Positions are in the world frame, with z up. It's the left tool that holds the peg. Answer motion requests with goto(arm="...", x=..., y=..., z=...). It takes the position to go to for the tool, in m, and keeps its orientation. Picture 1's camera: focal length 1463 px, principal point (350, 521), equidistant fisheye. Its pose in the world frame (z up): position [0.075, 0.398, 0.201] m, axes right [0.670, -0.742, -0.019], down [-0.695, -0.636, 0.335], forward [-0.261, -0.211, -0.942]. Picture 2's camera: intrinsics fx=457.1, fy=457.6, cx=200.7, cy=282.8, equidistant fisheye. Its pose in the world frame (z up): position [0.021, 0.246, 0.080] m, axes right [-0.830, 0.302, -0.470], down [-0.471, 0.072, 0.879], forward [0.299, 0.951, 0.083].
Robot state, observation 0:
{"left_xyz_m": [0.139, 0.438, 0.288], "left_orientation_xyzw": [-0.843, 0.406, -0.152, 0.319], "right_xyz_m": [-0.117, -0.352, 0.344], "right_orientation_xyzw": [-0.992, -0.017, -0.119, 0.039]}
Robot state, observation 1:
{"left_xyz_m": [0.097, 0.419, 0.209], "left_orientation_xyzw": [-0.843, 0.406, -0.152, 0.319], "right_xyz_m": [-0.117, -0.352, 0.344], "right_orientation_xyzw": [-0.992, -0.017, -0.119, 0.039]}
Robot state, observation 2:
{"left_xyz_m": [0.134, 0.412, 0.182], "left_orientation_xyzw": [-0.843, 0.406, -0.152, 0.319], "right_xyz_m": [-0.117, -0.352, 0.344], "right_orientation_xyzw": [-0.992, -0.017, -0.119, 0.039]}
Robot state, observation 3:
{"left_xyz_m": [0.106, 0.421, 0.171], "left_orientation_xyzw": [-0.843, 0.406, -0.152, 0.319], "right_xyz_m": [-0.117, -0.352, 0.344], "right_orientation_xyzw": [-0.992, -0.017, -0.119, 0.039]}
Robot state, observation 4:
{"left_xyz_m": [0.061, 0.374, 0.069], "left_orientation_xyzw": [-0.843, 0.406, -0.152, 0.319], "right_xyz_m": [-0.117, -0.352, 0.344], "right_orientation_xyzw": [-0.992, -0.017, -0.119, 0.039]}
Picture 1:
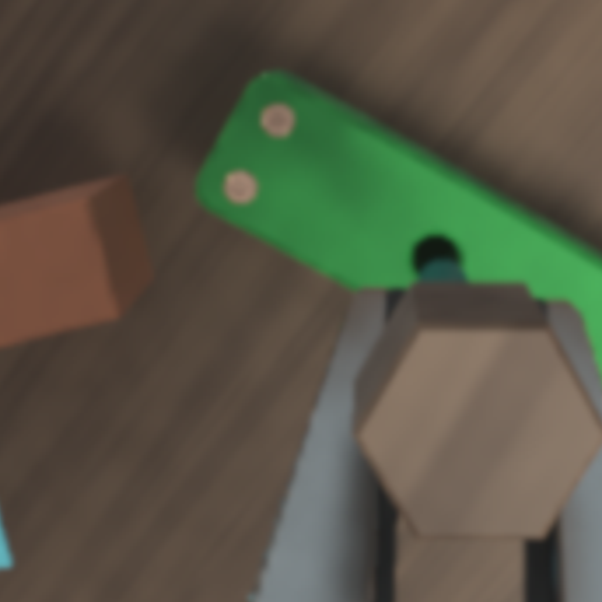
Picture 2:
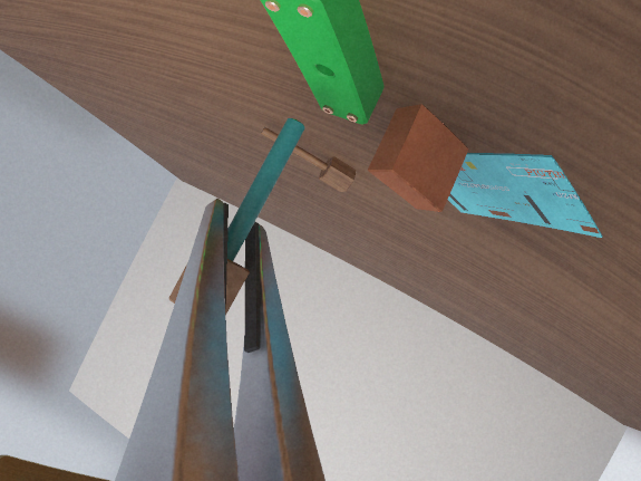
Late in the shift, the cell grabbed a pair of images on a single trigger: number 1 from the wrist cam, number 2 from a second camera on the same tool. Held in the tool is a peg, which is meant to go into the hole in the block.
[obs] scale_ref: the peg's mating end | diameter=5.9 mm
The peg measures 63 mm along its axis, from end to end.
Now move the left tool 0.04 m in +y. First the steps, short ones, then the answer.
Now at [0.061, 0.374, 0.069]
Move by [0.000, 0.040, 0.000]
x: 0.061 + 0.000 = 0.061
y: 0.374 + 0.040 = 0.414
z: 0.069 + 0.000 = 0.069
Final answer: goto(arm="left", x=0.061, y=0.414, z=0.069)

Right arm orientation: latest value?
[-0.992, -0.017, -0.119, 0.039]
